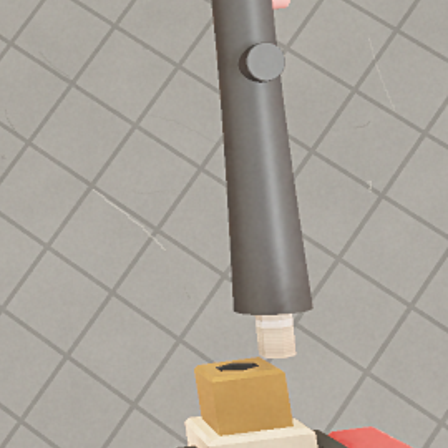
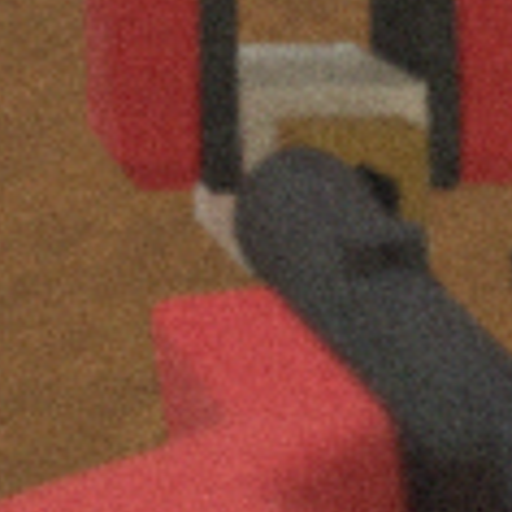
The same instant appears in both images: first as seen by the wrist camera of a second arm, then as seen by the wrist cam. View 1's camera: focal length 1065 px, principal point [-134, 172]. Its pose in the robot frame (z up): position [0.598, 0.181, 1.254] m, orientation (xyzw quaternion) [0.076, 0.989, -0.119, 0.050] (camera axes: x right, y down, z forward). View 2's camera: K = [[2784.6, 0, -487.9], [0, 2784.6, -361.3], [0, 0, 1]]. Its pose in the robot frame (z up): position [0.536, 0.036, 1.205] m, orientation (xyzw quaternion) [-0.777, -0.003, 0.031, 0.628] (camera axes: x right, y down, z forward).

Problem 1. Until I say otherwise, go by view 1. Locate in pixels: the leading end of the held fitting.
[277, 355]
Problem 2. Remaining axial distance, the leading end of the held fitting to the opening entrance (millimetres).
1 mm
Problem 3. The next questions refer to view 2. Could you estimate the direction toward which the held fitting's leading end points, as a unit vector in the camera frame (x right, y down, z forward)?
[0.12, 0.01, 0.99]
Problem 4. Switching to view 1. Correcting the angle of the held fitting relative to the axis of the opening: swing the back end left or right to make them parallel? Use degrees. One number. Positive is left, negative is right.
3
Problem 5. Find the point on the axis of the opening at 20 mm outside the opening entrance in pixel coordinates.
[206, 170]
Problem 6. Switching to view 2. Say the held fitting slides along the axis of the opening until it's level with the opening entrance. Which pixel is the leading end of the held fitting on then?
[288, 204]
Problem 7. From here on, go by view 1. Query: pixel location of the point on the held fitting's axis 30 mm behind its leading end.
[247, 58]
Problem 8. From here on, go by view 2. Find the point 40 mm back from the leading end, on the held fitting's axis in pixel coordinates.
[448, 397]
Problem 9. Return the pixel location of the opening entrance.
[364, 201]
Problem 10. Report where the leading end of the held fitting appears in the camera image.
[290, 206]
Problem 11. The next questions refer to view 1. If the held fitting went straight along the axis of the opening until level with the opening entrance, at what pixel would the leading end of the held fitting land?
[278, 361]
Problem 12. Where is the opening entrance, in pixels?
[237, 366]
